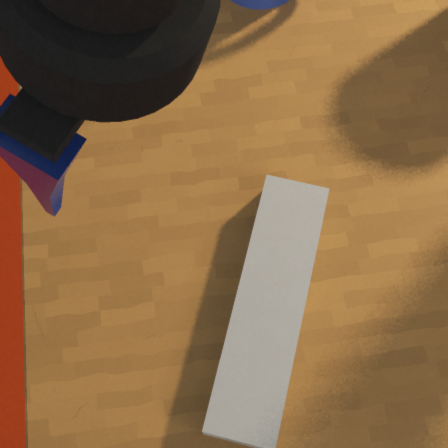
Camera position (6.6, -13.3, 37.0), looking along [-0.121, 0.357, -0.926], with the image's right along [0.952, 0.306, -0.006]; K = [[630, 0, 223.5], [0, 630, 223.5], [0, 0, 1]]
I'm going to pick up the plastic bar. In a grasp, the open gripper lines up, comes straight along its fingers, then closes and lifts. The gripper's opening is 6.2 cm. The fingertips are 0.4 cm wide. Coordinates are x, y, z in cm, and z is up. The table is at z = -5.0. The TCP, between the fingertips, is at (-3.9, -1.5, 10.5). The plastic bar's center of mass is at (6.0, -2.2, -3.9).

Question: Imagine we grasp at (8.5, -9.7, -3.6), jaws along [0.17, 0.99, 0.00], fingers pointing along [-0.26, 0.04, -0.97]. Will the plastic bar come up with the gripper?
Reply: No
